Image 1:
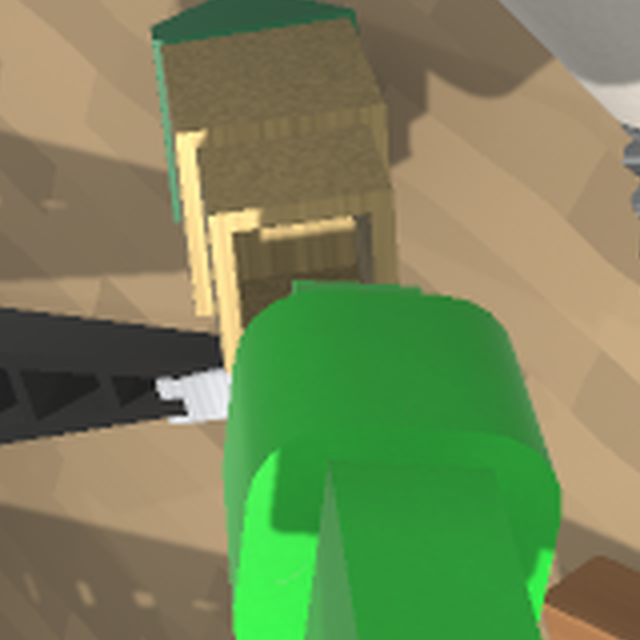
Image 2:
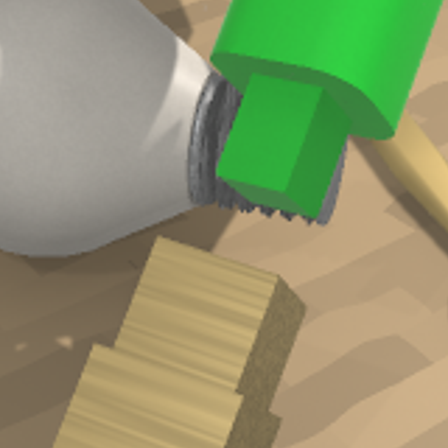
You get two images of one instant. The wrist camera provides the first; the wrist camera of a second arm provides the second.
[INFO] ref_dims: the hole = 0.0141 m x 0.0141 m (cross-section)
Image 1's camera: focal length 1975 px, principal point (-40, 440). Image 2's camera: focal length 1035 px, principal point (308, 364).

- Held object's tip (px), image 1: (348, 335)
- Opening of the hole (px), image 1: (307, 284)
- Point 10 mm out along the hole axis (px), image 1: (319, 329)
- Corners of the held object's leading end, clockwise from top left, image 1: (295, 280), (415, 285), (399, 388), (282, 382)
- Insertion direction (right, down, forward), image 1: [0.03, -0.53, 0.85]
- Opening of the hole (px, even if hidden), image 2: (235, 273)
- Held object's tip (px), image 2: (266, 197)
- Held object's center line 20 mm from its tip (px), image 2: (311, 77)
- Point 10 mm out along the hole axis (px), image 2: (259, 211)
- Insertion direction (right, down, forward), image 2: [-0.35, 0.93, -0.10]
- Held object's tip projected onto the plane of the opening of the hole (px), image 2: (236, 276)
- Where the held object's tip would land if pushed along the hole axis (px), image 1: (330, 275)

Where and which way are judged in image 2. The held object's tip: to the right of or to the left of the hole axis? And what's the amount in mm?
0 mm

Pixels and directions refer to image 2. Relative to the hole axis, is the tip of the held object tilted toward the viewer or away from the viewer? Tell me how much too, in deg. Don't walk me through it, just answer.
Away, 3 degrees

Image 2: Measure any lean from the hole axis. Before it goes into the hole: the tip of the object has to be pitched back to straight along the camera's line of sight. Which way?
Toward the lens

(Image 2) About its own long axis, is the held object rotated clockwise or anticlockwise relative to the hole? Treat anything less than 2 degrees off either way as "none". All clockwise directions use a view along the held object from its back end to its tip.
Clockwise

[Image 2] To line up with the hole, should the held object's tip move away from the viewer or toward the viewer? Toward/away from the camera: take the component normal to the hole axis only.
Toward

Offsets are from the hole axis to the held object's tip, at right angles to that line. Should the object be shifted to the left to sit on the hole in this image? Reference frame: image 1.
Yes

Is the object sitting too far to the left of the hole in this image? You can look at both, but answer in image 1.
No

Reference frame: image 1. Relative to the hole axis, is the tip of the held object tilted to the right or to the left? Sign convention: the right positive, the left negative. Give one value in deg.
3

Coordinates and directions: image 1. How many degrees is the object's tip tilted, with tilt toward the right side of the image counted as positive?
3°
